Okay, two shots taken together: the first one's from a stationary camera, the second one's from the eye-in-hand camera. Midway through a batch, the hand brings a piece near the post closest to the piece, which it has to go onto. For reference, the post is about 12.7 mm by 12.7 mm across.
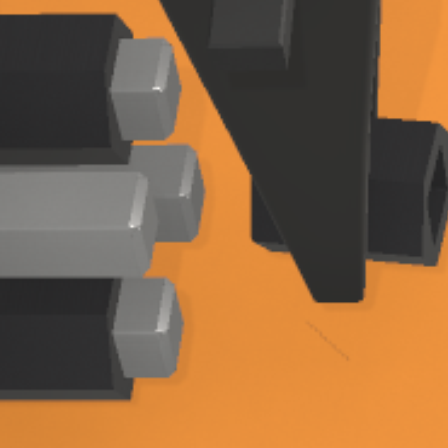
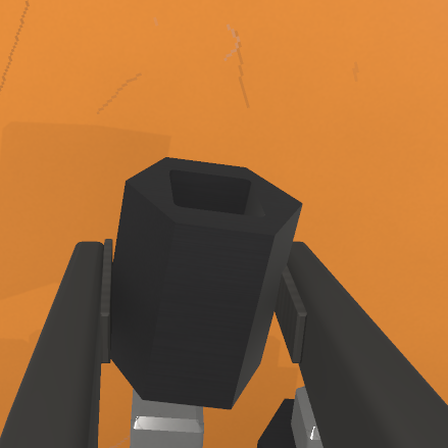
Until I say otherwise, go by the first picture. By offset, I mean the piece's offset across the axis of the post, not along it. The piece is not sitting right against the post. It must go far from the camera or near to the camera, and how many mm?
Far from the camera, by 4.8 mm.
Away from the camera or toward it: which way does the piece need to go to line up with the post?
away
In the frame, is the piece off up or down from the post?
up
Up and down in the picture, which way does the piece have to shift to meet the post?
Down
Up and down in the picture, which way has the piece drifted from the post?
Up
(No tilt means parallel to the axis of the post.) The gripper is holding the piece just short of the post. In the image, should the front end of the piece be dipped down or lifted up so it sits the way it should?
down
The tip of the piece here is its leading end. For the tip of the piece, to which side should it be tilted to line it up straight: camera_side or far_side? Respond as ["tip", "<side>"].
["tip", "camera_side"]
